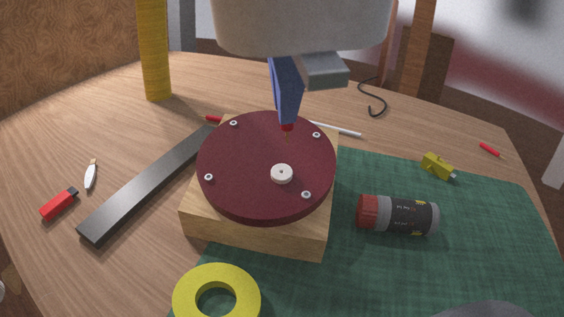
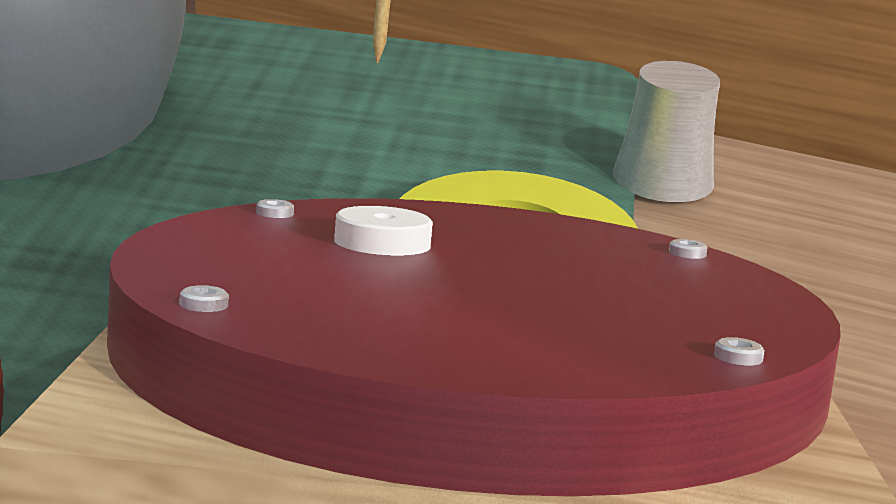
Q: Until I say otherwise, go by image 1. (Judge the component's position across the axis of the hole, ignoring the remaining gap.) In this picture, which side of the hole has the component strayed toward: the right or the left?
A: It has strayed toward the right.
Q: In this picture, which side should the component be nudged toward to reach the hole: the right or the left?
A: It should be nudged toward the left.
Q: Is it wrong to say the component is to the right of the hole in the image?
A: No
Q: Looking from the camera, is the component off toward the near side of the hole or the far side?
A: Far side
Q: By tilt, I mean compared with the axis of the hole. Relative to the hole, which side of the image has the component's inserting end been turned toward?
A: Right
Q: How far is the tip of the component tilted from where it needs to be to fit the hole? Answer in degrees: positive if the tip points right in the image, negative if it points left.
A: +2°
